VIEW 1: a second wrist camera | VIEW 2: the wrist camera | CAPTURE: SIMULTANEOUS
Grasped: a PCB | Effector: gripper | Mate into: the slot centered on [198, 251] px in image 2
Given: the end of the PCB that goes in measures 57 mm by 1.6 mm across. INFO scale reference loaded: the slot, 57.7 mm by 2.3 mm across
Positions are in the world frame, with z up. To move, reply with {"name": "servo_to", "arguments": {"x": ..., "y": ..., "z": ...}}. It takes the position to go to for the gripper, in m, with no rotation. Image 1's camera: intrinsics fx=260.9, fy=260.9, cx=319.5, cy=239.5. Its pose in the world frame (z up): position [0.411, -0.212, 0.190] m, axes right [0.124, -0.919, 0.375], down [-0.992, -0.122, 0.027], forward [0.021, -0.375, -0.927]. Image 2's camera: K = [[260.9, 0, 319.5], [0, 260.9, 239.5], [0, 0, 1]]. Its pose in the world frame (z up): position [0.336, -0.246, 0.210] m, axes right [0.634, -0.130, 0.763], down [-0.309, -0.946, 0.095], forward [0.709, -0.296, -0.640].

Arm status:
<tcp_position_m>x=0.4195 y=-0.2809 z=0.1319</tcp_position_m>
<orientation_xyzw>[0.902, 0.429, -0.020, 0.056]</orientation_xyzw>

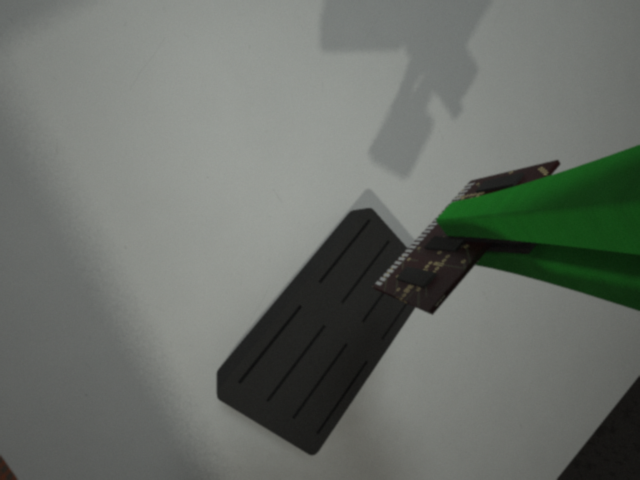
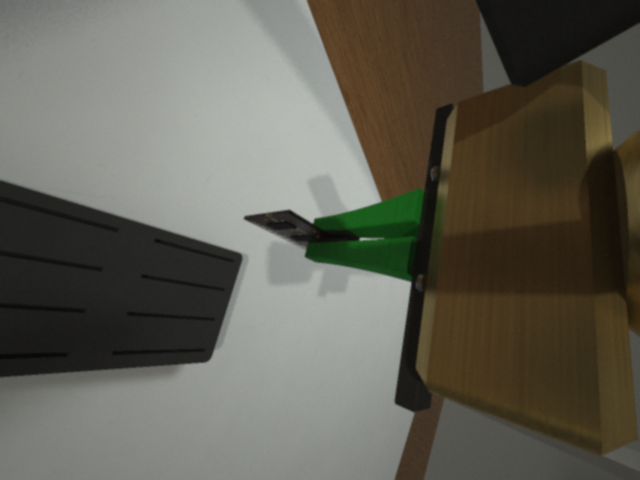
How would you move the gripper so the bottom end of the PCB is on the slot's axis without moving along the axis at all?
{"name": "servo_to", "arguments": {"x": 0.4089, "y": -0.2942, "z": 0.1319}}
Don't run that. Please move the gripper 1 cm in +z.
{"name": "servo_to", "arguments": {"x": 0.4195, "y": -0.2809, "z": 0.1419}}
